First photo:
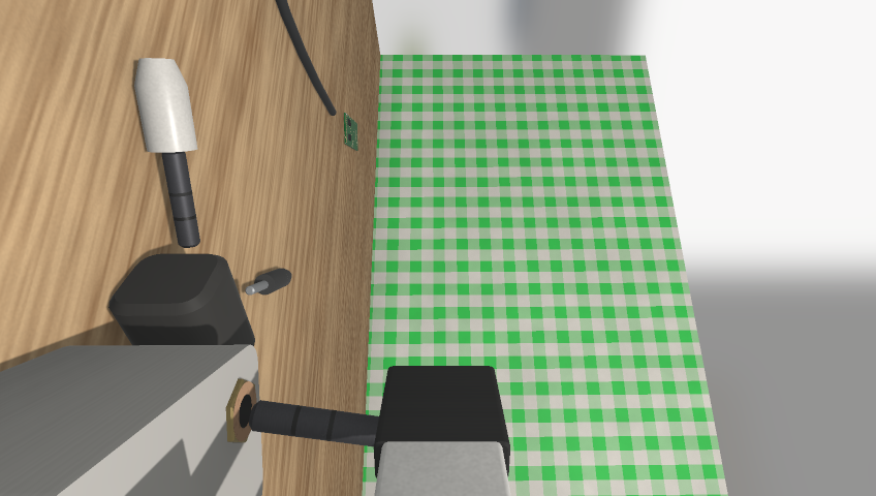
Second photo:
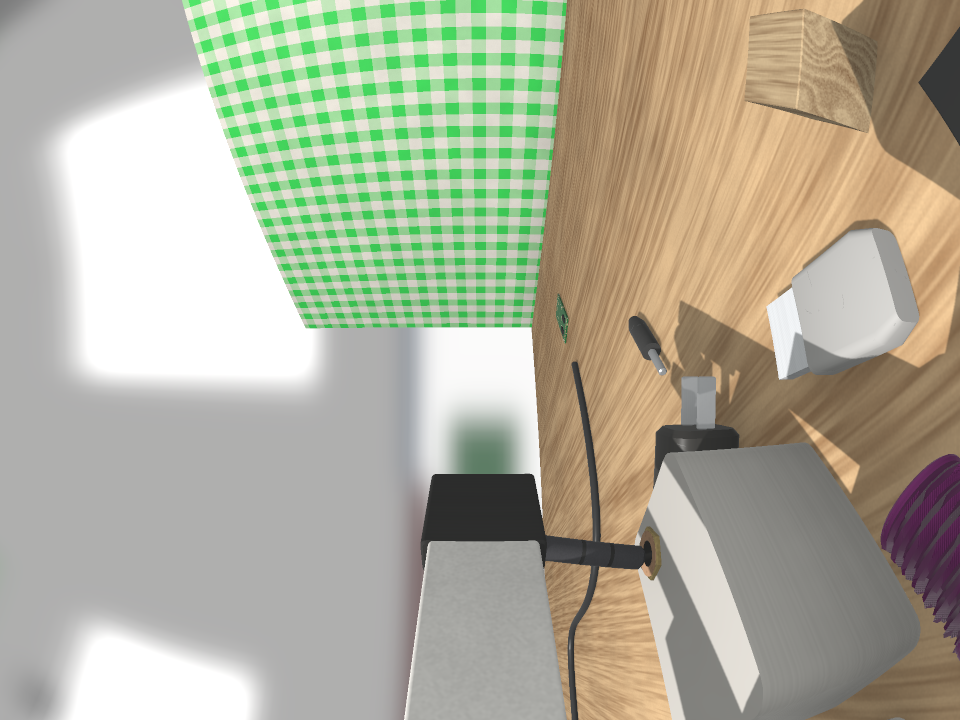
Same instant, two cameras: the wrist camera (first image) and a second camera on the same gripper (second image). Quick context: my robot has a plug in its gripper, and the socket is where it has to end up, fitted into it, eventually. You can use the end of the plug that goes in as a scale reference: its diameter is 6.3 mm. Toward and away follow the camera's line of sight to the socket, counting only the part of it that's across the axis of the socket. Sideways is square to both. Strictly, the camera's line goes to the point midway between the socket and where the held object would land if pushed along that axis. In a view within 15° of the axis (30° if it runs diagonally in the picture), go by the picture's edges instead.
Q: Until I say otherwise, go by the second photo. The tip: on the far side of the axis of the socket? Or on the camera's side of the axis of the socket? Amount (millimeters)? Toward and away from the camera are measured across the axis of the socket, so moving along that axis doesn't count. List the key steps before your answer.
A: The second photo: tip at (641, 557), socket at (647, 553)
The first photo: tip at (252, 414), socket at (245, 410)
Let g be the gap along the axis, d the offset away from the second photo's camera, and s the offset downward in the second photo
s ≈ 1.0 mm
In the second photo it looks 1.6 mm out along the axis: 0.94 g + 0.34 d = 1.6
In the first photo it looks 0.8 mm across the axis (down is positive): -0.99 d - 0.15 s = 0.8
Solving: g = 2.0 mm, d = -1.0 mm
So: Camera's side, 1.0 mm
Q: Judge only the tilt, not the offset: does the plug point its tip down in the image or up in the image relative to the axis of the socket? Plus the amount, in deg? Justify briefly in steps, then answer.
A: Tip at (641, 557)
20 mm back along its center line: (568, 550)
If it were straight, that would be at (565, 563)
The difference has a component of 12.4 px up in the image
At about 3.92 px/mm, that's 12.4 / 3.92 = 3.2 mm
Its rear end leans asin(3.2 / 20) = 9° that way, so its tip points down in the image
So: Down, 9°
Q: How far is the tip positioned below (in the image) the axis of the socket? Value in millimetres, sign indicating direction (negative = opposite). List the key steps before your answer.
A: Tip at (641, 557), socket at (647, 553)
Gap along the axis ≈ 2.0 mm
Pushed straight in, it lands at (648, 557)
Its miss has a component of 3.7 px down in the image
Scale that way ≈ 3.75 px/mm
Offset = 3.7 / 3.75 = 1.0 mm
So: 1.0
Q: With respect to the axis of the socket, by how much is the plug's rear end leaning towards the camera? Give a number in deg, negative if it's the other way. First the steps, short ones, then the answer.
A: If it were straight, the plug would be seen about 71° from end-on
It's seen about 65° from end-on
Its rear end leans 71 - 65 = 6° towards the camera, so its tip points away from the camera
So: 6
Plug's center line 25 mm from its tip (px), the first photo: (368, 430)
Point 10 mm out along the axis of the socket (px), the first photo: (291, 410)
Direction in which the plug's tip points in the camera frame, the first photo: [-0.98, -0.17, -0.10]
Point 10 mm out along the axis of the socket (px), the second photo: (611, 556)
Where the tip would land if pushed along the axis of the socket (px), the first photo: (242, 414)
